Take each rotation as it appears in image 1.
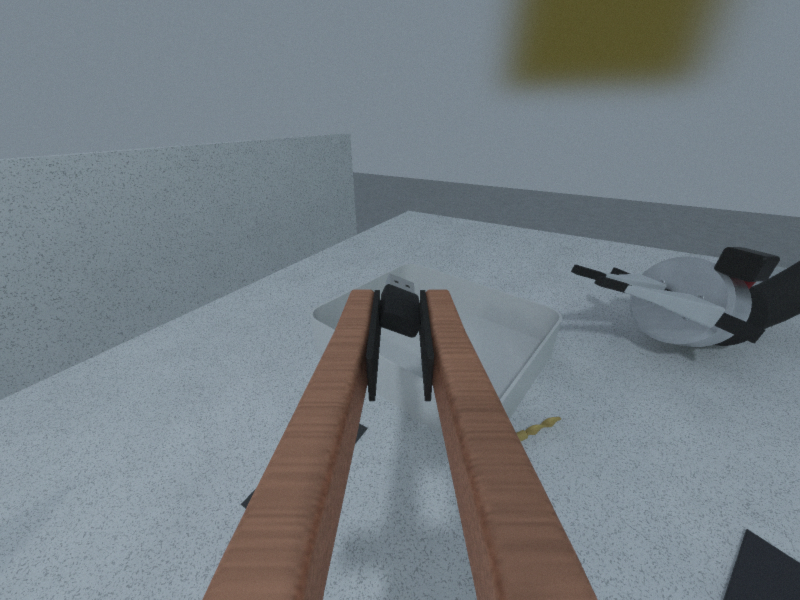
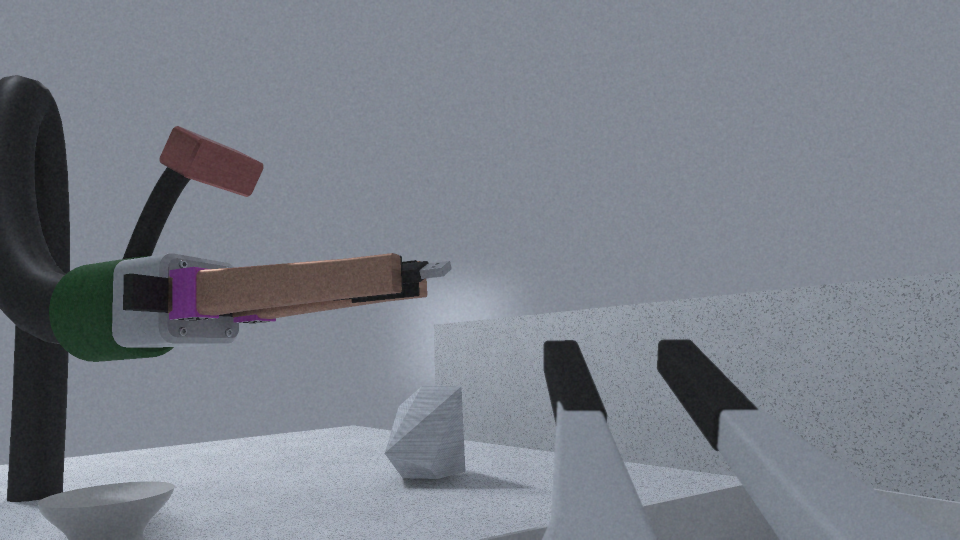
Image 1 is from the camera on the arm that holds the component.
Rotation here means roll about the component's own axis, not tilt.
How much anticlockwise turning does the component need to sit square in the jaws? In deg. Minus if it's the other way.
24
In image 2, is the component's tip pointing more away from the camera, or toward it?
Toward
